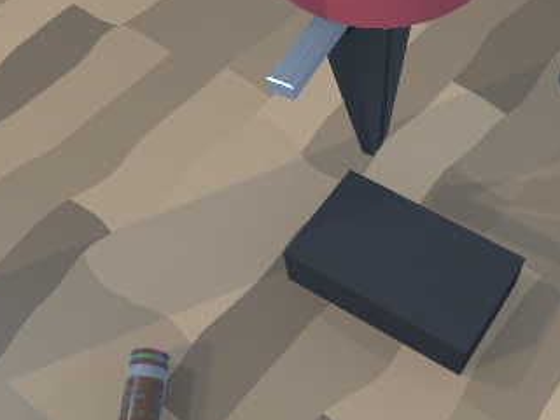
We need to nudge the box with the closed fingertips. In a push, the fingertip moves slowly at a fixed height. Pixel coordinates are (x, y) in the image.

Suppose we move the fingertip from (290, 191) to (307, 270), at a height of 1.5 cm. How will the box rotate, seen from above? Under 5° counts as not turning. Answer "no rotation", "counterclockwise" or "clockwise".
counterclockwise
